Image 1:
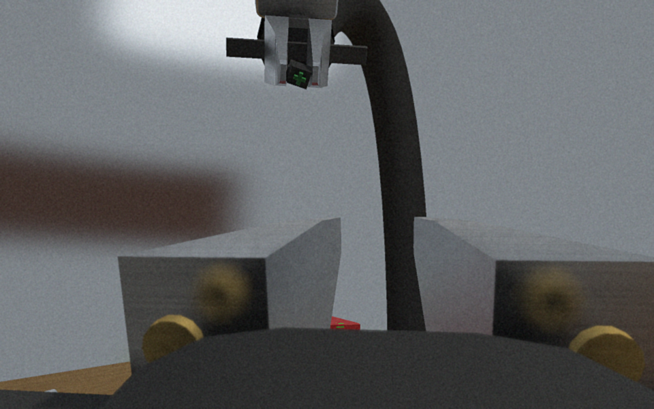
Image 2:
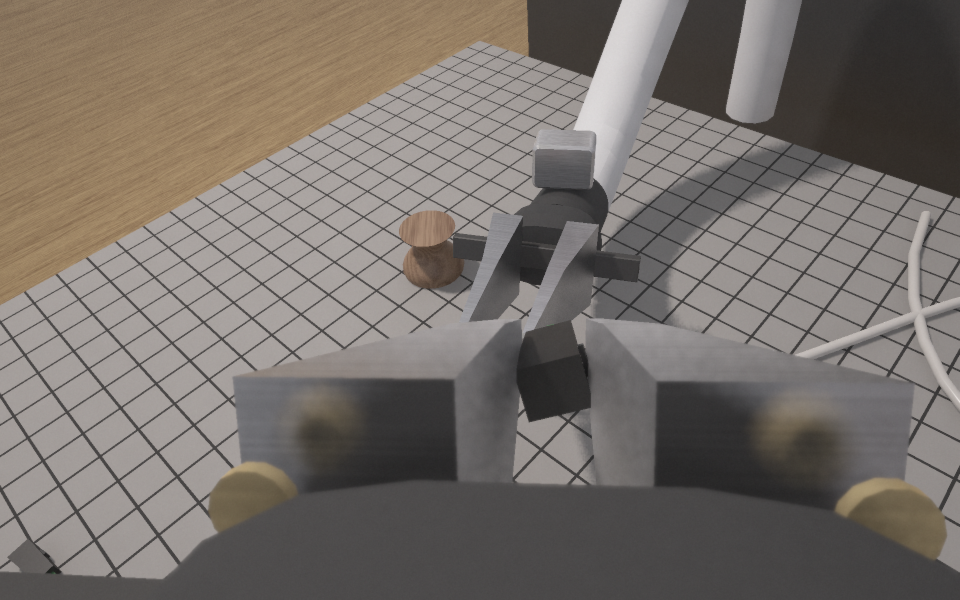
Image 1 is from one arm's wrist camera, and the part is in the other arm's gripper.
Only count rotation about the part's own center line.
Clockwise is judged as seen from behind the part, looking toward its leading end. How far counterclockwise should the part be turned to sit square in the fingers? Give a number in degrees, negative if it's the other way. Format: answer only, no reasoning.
-15
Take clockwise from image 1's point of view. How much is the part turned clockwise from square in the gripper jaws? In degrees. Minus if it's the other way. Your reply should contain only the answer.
+15
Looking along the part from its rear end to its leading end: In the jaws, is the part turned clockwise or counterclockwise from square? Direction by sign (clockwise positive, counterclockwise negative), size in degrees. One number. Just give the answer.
-15
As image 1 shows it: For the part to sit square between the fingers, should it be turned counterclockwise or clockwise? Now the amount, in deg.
counterclockwise, 15°
